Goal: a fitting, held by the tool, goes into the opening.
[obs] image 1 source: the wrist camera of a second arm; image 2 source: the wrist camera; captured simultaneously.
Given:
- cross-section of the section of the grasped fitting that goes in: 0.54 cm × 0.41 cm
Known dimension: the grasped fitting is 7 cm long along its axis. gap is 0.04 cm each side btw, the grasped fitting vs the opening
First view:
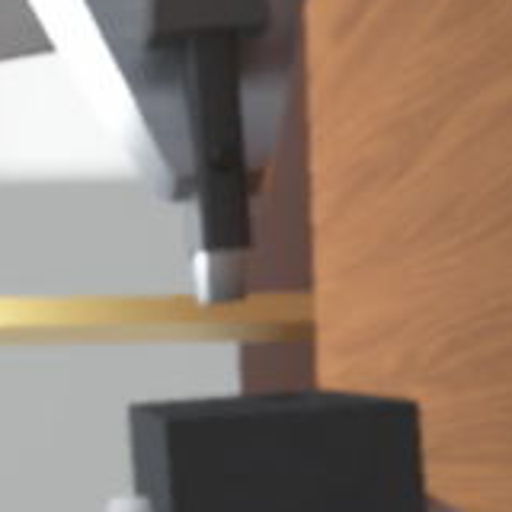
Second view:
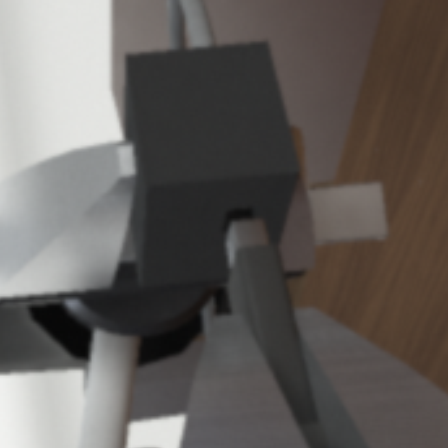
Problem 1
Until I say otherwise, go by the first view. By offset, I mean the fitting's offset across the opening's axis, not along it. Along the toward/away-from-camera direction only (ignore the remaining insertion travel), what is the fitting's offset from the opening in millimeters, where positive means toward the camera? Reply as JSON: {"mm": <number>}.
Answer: {"mm": -12}
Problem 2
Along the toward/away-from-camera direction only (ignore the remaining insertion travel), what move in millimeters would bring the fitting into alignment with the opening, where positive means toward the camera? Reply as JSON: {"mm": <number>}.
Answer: {"mm": 12}
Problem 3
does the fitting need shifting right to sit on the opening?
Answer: yes
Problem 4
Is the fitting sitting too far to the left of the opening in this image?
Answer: Yes
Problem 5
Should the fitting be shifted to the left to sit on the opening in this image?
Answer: No
